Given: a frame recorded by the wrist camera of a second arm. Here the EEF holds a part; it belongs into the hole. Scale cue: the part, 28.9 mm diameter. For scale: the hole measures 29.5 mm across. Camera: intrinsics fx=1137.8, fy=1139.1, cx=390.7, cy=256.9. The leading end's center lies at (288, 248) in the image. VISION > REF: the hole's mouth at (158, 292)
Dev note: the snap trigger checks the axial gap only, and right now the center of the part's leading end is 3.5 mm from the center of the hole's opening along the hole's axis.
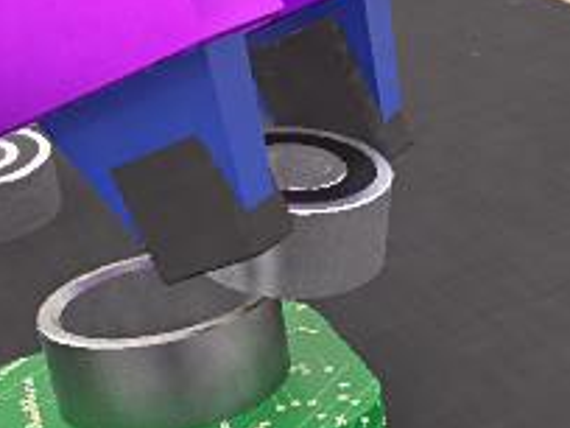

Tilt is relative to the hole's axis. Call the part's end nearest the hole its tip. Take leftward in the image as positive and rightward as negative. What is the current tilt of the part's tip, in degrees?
9.4°

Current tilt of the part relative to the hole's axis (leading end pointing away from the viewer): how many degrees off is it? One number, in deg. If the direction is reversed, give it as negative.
9.8

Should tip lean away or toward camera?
toward
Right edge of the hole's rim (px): (256, 274)
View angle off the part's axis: 61.2°
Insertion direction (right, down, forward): [0.11, 0.93, 0.36]
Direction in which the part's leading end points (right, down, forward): [-0.09, 0.87, 0.48]
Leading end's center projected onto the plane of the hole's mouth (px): (291, 270)
